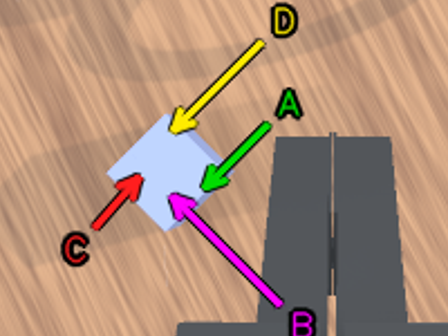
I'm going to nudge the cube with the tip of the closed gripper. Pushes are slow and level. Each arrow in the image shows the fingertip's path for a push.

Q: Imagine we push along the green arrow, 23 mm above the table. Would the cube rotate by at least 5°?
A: Yes
